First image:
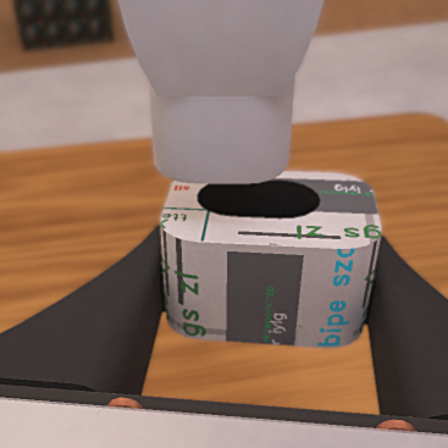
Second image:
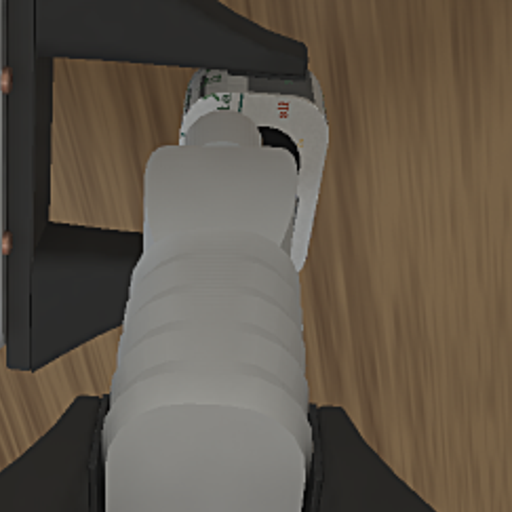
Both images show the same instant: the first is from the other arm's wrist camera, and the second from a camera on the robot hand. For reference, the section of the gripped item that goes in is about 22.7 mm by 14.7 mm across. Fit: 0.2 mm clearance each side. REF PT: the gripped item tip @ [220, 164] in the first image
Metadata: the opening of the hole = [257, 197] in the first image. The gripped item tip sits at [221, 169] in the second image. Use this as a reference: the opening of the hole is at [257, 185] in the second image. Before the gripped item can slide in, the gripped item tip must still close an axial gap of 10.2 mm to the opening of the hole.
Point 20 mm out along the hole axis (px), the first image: [262, 91]
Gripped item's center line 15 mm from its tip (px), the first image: [221, 74]
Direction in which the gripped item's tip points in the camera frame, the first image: [0.02, 0.80, 0.60]
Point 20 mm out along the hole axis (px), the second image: [258, 227]
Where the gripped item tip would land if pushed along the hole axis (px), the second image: [222, 150]
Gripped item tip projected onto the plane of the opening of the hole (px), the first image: [220, 217]
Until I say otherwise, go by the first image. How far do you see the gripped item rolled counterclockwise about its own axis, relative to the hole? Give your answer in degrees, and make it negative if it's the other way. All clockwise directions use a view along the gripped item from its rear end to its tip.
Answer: 4
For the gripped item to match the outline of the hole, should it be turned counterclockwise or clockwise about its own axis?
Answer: Clockwise
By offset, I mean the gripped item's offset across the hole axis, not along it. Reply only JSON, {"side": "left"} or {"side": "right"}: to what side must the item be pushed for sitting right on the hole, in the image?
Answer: {"side": "right"}
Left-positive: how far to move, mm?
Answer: -6.7 mm
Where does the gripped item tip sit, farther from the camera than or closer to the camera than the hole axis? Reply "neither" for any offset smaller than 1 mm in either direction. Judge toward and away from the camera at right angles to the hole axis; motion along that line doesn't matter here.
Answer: Closer
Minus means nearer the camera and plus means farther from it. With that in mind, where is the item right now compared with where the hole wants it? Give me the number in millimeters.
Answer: -7.4 mm
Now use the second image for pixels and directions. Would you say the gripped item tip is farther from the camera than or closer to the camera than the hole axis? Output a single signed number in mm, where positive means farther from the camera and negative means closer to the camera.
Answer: -7.2
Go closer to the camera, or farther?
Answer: Farther.
